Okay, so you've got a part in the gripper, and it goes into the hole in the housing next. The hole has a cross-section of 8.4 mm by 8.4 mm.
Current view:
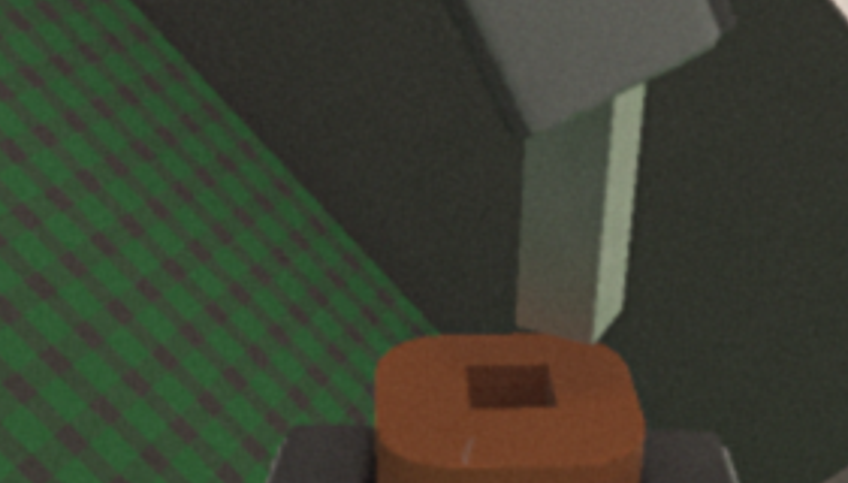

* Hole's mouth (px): (510, 386)
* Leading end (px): (569, 317)
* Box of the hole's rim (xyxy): [464, 364, 557, 409]
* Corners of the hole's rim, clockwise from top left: (464, 365), (548, 364), (557, 407), (470, 409)
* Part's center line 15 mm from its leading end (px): (580, 168)
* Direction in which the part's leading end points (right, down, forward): [-0.02, 0.80, 0.60]
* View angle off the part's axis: 60.9°
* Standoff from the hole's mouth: 7 mm
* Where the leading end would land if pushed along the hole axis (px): (564, 384)
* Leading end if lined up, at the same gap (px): (512, 318)

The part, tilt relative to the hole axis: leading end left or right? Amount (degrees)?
Left, 0.6°

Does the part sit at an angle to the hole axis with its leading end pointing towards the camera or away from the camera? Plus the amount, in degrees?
Away, 2.0°

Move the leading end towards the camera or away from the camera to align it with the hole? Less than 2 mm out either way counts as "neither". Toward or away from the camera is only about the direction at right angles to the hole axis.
neither

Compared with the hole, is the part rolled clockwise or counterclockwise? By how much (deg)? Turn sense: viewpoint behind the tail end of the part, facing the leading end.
Clockwise, 28.5°

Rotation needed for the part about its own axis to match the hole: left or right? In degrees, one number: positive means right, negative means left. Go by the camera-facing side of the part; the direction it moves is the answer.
+28.5
